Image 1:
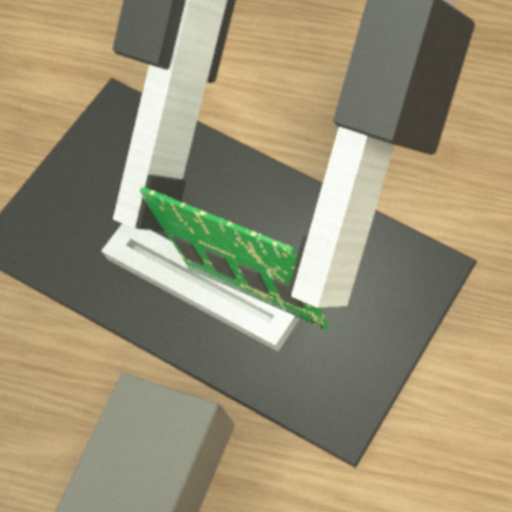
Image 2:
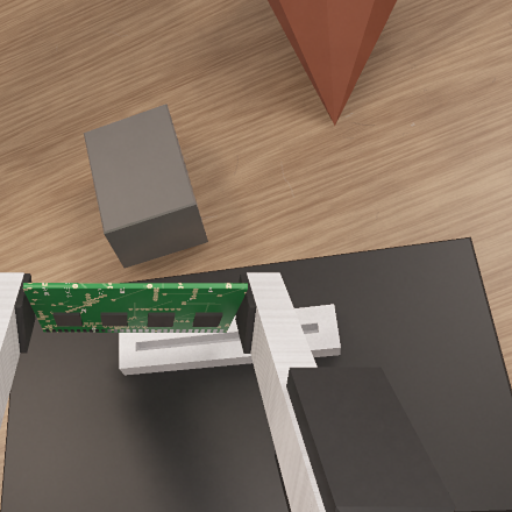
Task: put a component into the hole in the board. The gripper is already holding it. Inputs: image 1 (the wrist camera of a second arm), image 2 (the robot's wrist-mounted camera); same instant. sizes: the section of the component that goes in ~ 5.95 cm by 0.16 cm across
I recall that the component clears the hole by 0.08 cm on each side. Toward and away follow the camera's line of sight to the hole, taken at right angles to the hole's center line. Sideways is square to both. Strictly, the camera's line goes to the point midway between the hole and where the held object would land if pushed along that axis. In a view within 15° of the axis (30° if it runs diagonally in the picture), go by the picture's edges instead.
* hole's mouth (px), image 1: (199, 279)
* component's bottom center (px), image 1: (256, 297)
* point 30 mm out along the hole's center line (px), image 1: (177, 241)
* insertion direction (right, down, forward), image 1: [-0.02, 0.35, 0.93]
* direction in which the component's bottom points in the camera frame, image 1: [0.15, 0.55, 0.82]
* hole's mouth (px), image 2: (223, 337)
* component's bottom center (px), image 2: (135, 330)
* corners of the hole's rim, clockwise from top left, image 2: (135, 342), (317, 322), (318, 332), (135, 351)
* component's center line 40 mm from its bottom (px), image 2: (135, 287)
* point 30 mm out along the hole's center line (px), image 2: (209, 299)
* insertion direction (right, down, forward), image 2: [0.27, 0.40, 0.87]
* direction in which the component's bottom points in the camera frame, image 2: [0.01, 0.32, 0.95]
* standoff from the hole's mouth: 1.45 cm
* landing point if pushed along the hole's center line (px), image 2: (145, 346)
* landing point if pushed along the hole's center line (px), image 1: (263, 313)
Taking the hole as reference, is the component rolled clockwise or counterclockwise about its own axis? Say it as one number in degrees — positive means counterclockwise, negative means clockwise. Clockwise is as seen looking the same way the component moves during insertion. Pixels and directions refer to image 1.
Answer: -1
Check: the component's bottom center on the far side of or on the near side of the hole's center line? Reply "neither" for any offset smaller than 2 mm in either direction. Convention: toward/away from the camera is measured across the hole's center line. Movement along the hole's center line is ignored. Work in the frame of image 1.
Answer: near side
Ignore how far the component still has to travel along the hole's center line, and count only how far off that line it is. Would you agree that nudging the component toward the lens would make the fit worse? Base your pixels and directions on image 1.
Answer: Yes
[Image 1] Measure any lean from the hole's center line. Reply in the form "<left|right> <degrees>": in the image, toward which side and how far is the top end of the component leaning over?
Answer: left 3
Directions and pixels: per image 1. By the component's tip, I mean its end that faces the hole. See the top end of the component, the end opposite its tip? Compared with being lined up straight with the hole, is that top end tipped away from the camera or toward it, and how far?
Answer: Away from the camera, 16 degrees.
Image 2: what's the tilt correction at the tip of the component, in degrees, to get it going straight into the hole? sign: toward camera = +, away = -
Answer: +12°
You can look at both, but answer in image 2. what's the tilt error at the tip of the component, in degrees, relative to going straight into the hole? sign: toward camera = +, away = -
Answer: -12°
